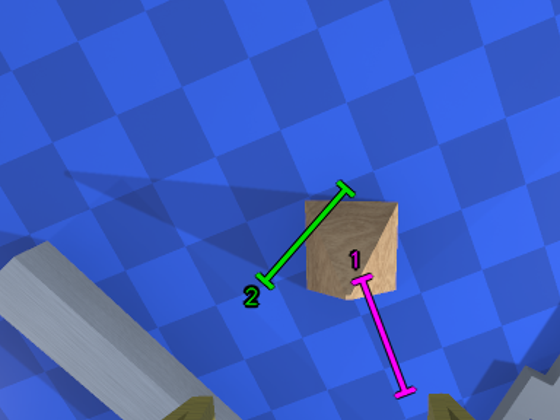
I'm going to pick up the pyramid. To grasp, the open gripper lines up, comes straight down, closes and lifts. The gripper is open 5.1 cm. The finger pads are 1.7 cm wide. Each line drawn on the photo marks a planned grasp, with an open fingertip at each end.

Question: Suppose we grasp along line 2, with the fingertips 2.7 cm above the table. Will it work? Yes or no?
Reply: No
